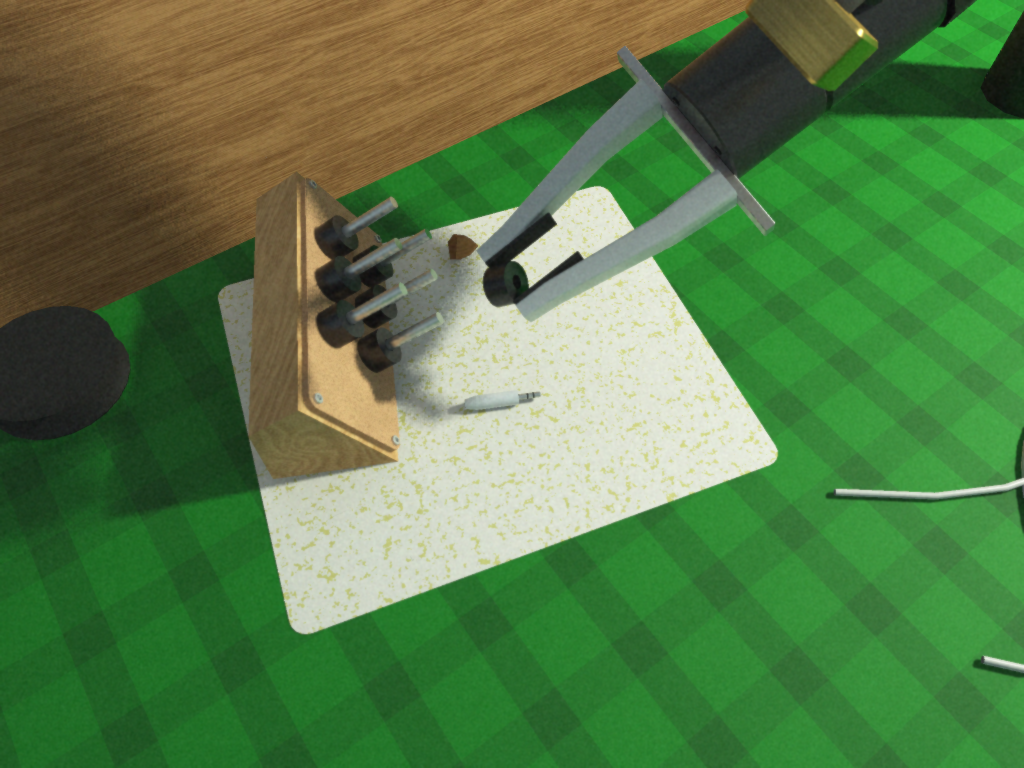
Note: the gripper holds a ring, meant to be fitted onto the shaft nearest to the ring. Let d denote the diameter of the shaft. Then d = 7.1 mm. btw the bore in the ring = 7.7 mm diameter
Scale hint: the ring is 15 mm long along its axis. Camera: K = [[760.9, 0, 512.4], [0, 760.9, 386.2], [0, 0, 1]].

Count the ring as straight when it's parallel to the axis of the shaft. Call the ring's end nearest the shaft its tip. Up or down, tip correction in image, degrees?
Down 12°
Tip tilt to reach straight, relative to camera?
17° toward the camera.
